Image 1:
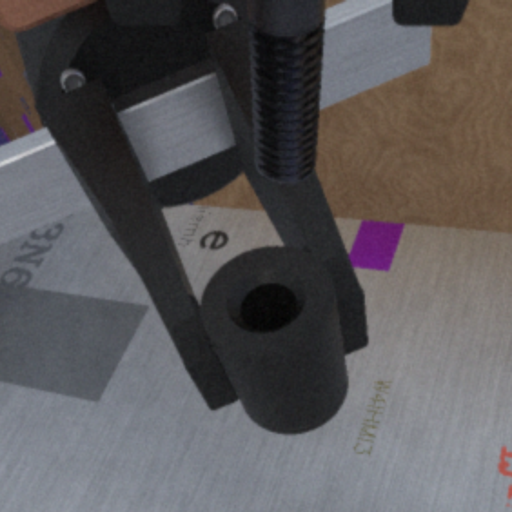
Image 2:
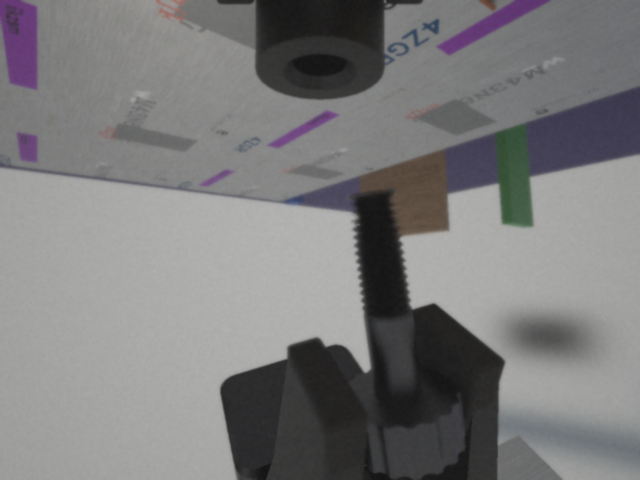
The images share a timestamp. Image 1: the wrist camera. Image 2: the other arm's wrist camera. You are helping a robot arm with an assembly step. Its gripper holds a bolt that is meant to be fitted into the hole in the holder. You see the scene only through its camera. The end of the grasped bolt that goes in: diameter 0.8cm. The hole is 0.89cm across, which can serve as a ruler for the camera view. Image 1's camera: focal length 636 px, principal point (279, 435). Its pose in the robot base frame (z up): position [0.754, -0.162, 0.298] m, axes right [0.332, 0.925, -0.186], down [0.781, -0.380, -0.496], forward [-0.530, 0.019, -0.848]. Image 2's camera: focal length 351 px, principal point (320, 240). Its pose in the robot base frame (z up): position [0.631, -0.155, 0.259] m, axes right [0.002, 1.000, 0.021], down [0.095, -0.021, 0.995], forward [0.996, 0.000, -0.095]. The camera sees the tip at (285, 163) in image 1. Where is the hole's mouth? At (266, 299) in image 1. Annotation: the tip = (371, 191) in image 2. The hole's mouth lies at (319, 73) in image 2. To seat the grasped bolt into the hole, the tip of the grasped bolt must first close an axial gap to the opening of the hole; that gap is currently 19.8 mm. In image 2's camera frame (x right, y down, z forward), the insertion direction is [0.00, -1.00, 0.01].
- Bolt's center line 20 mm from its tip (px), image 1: (286, 3)
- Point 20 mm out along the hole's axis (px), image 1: (234, 201)
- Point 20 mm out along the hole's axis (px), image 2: (319, 195)
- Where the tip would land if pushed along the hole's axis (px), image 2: (370, 64)
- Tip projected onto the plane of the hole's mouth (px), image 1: (307, 265)
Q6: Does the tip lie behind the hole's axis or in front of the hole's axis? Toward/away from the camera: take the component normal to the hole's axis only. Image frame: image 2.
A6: In front
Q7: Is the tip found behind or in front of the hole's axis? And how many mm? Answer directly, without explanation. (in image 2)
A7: In front, 2.4 mm
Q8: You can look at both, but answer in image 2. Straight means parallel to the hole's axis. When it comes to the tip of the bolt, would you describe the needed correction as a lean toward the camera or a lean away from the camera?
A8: Away
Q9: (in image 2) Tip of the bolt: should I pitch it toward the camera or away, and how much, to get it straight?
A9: Away, 6°
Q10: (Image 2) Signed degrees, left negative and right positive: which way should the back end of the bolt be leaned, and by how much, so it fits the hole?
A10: -8°
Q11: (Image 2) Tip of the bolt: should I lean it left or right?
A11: Right.
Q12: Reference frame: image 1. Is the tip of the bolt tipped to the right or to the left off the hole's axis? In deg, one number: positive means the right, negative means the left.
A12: -9
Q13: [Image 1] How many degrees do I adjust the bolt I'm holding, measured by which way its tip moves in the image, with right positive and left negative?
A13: 9°
